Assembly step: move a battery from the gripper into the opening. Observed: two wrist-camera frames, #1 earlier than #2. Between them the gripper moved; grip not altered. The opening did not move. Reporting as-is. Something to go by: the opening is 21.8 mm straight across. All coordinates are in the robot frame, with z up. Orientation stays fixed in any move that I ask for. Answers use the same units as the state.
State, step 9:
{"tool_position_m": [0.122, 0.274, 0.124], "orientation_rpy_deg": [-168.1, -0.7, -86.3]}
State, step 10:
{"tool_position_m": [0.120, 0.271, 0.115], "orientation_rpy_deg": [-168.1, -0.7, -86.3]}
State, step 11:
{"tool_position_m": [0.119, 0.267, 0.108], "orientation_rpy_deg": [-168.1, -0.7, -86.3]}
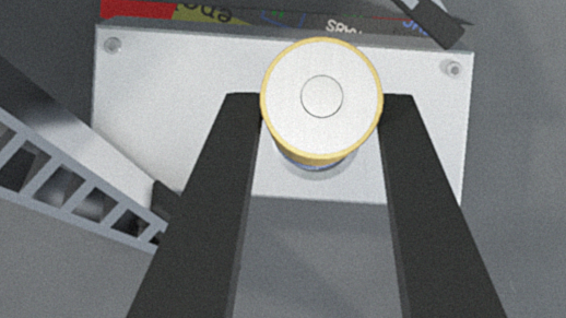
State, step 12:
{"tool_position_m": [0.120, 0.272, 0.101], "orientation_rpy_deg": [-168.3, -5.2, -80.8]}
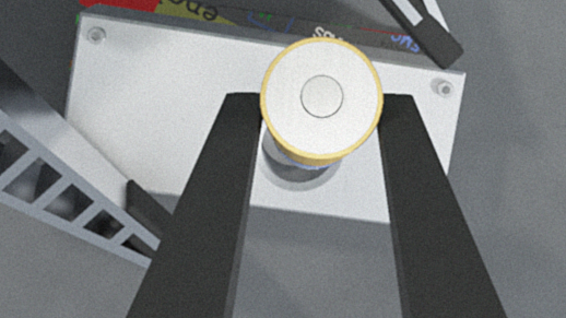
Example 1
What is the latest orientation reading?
[-168.3, -5.2, -80.8]
